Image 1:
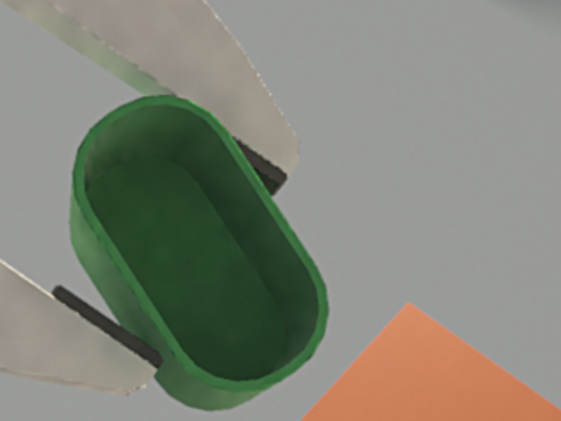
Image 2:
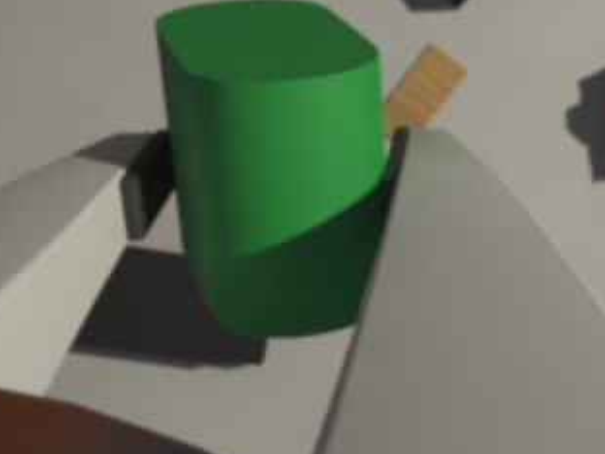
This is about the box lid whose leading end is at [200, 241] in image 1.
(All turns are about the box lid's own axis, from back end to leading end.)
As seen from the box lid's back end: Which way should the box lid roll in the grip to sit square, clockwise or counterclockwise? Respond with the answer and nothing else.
Clockwise

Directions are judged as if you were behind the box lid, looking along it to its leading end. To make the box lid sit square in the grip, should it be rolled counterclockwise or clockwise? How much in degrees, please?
Clockwise, 23°

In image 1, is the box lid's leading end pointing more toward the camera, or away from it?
Toward
